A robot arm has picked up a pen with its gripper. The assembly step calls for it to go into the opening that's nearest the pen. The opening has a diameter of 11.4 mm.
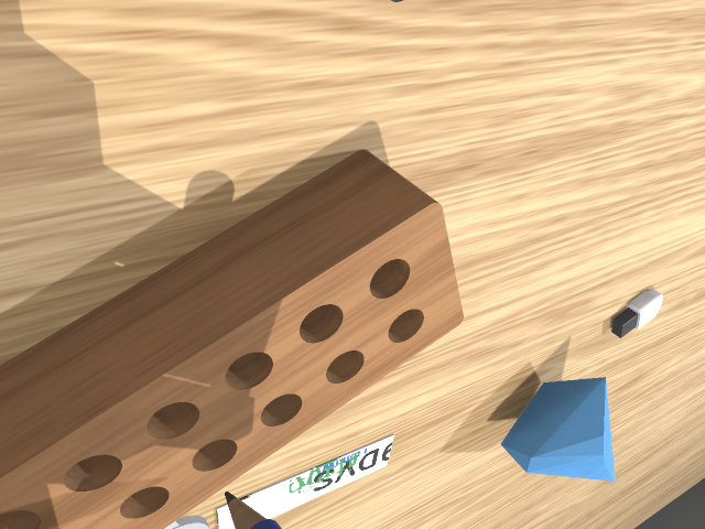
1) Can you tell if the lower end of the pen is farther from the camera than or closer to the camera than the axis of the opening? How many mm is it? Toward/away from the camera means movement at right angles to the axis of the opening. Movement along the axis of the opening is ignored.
0.2 mm farther

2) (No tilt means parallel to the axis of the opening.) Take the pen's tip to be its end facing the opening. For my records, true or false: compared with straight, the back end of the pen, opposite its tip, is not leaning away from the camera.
True

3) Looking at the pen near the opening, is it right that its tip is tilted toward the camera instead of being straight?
No

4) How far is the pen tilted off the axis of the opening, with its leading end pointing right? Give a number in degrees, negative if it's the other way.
-10

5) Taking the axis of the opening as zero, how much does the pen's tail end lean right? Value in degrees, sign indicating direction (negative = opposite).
10

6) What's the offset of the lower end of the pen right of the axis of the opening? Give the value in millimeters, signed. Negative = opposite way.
-0.6
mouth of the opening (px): [215, 455]
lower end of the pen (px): [226, 493]
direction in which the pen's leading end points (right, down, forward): [-0.61, -0.27, 0.75]
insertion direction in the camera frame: [-0.48, -0.55, 0.69]

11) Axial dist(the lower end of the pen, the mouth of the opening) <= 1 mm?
no
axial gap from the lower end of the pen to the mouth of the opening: 10.7 mm
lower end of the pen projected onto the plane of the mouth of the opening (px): [212, 456]
